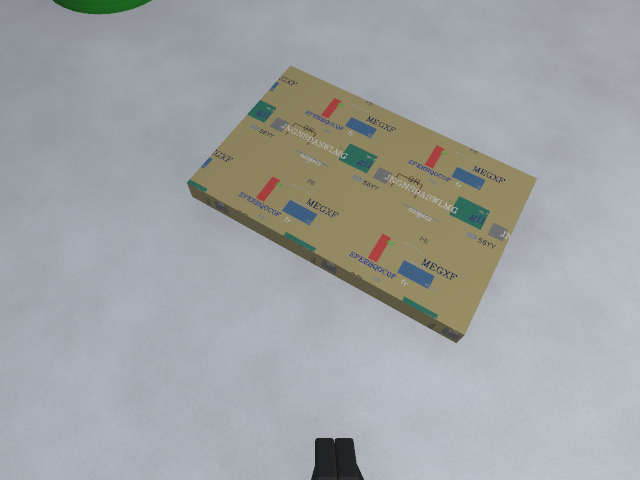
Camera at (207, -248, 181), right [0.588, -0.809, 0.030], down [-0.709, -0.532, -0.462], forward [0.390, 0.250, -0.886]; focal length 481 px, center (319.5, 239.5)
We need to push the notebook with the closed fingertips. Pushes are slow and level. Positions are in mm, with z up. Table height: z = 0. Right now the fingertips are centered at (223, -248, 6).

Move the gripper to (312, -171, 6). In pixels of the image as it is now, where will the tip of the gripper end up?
(306, 162)

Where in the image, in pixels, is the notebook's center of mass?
(363, 187)

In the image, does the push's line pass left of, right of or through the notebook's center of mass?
Left of it

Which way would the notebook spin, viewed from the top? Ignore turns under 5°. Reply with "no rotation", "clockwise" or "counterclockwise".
clockwise

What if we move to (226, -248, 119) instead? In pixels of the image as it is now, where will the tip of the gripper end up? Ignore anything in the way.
(395, 355)
